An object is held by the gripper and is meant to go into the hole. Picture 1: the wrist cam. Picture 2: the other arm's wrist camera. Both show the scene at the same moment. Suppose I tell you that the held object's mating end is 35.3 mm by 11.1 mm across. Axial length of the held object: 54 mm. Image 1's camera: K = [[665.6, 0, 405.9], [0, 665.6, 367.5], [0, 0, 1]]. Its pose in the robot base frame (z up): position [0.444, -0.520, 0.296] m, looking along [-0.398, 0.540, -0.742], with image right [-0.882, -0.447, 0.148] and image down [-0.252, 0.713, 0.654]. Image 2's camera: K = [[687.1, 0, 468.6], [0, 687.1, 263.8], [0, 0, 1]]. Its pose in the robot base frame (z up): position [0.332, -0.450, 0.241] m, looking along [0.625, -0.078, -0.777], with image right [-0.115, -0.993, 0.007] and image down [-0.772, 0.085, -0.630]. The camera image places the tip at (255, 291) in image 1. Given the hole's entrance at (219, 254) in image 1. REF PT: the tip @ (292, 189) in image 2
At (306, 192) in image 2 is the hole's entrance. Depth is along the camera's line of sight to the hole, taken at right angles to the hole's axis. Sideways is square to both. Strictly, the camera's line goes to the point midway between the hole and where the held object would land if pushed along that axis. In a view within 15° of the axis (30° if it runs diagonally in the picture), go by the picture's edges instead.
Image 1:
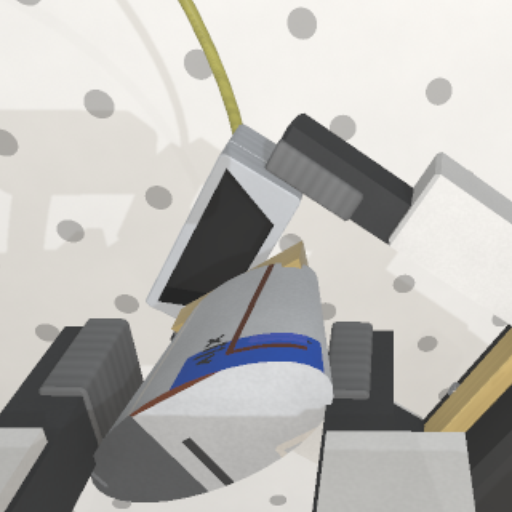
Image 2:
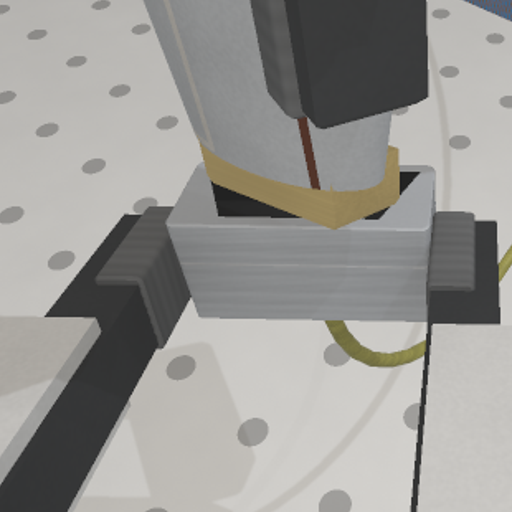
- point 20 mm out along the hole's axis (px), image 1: (199, 295)
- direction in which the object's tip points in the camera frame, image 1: [-0.03, -0.56, 0.82]
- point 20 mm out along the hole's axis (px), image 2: (289, 95)
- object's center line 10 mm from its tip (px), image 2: (284, 137)
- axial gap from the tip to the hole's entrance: 9 mm
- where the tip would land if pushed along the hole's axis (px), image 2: (300, 229)
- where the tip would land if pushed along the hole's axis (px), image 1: (261, 274)
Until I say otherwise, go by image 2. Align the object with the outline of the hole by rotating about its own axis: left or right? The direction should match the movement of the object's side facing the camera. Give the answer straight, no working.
right
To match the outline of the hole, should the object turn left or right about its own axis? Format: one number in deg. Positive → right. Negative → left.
+27
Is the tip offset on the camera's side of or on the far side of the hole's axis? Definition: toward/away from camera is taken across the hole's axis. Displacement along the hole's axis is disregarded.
camera's side
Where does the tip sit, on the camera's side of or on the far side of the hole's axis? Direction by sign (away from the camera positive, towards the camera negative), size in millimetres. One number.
-11
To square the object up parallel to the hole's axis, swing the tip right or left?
right
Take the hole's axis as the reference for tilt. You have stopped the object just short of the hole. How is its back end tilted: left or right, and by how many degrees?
Right, 2°
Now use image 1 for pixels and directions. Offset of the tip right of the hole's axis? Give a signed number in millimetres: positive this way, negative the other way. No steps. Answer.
+11
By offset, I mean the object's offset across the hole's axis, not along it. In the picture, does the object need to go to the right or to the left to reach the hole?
It needs to go to the left.
